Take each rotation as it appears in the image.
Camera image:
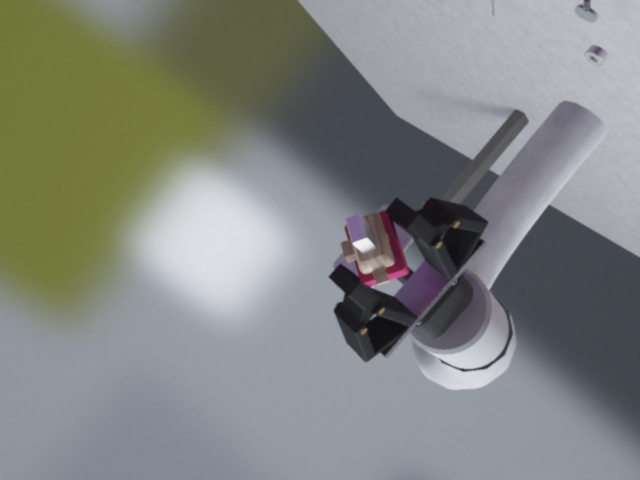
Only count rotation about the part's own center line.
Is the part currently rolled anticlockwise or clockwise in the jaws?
clockwise
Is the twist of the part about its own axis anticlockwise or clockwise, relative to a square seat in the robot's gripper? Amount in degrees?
31° clockwise
